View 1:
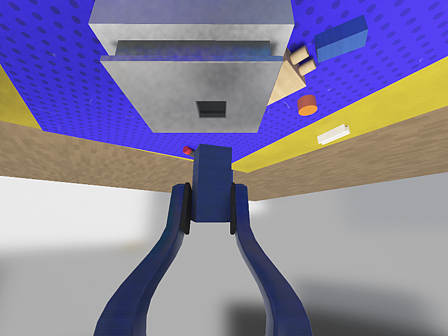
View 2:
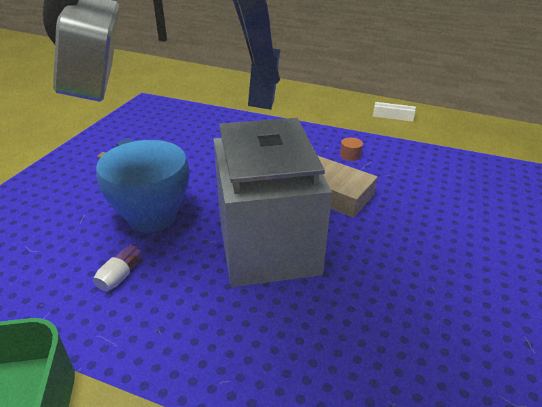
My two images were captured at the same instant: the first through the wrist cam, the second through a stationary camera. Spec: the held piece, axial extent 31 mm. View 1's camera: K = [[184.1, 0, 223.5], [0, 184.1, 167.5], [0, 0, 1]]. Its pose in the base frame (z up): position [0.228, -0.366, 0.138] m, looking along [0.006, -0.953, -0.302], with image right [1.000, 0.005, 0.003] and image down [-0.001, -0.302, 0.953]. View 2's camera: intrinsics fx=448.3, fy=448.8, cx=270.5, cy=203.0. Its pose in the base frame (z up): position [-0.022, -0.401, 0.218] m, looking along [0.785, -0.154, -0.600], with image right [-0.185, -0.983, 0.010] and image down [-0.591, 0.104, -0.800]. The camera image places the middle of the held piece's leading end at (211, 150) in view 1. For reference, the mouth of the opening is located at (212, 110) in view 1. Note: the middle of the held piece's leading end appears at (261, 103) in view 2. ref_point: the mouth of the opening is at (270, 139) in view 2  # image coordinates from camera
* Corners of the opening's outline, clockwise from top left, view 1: (196, 101), (225, 101), (225, 118), (200, 118)
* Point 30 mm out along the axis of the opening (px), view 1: (211, 165)
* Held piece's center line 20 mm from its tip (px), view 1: (210, 195)
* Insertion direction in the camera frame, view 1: [0.00, -0.95, 0.30]
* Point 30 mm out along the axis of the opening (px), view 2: (270, 94)
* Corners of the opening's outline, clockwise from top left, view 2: (257, 135), (279, 133), (283, 144), (261, 146)
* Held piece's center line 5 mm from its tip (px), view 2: (262, 95)
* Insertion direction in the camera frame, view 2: [-0.01, 0.80, 0.60]
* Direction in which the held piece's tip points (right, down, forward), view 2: [-0.11, 0.79, 0.60]
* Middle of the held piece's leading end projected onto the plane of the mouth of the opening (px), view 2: (261, 139)
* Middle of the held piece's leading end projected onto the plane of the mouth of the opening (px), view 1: (212, 103)
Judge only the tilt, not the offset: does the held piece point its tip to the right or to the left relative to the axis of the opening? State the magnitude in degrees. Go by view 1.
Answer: 1° right
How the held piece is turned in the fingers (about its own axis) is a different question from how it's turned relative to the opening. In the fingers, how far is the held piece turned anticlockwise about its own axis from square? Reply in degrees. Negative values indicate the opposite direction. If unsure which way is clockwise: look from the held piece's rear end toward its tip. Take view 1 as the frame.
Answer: -18
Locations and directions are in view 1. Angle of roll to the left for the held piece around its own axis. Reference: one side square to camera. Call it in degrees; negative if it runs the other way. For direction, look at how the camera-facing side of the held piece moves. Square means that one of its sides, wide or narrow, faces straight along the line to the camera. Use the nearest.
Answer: -14
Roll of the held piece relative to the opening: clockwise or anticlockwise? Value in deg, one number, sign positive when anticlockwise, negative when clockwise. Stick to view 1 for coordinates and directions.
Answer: -18
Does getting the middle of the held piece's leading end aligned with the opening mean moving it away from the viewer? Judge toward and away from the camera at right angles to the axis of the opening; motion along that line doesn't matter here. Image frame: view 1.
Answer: Yes
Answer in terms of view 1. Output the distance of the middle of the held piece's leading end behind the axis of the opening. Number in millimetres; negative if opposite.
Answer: -5.6
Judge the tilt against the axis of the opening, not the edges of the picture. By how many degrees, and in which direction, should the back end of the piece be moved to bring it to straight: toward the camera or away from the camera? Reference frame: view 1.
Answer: 6°, toward the camera
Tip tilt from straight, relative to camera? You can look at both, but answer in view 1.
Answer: 6° toward the camera.
